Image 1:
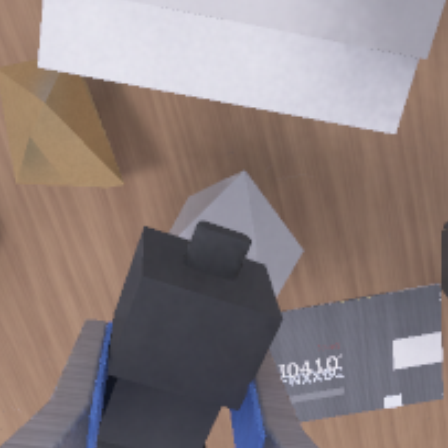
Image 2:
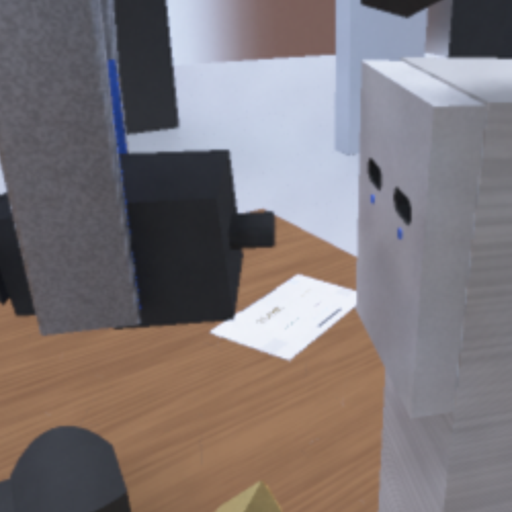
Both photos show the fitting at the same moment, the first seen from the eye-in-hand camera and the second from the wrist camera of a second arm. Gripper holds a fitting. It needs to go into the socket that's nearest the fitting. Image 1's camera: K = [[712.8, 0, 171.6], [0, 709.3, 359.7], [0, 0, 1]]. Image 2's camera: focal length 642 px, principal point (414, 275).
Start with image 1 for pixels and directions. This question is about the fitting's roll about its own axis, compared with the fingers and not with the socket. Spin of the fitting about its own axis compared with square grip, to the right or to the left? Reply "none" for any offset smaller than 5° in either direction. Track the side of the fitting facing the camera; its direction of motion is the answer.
none

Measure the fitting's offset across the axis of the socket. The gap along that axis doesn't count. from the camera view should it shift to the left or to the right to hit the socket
to the right

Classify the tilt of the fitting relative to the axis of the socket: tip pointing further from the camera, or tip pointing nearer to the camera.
Nearer

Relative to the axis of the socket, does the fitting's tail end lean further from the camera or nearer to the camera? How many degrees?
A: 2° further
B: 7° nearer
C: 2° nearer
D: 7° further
A

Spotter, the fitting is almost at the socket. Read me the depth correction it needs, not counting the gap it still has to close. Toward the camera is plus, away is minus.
+3.3 mm
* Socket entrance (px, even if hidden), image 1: (276, 94)
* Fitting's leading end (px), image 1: (225, 231)
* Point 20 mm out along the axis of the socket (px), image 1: (245, 229)
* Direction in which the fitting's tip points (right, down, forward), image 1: [0.33, -0.81, -0.48]
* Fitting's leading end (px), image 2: (274, 228)
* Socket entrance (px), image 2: (402, 205)
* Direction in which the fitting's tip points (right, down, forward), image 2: [0.99, -0.07, 0.15]
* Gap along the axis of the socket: 21.8 mm
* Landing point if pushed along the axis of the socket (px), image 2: (397, 220)
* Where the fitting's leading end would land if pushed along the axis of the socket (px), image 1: (256, 88)
